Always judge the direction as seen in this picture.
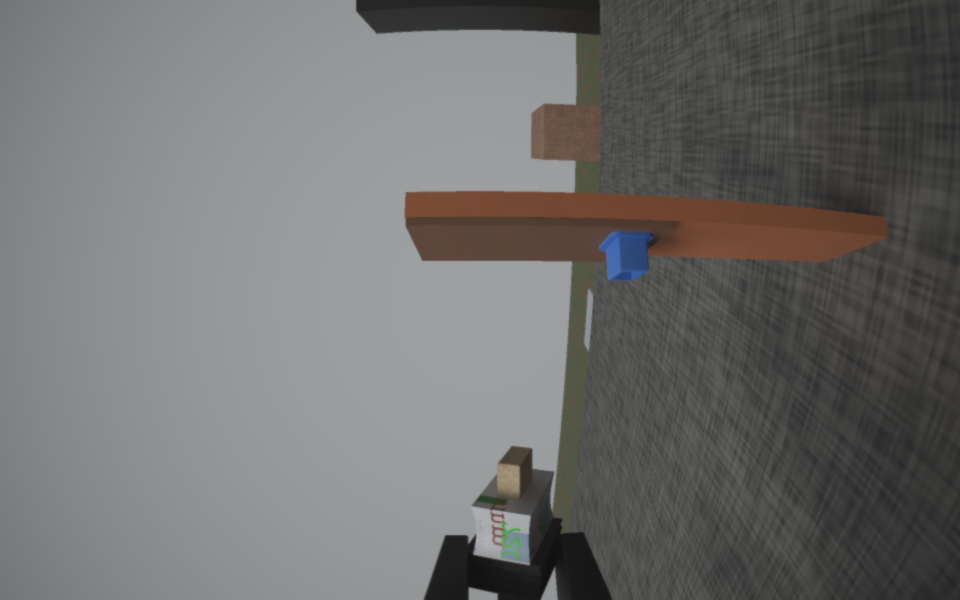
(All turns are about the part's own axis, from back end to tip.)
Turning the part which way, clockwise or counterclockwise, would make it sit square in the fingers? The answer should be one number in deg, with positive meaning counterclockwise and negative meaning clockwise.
21.5
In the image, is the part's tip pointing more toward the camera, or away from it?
toward
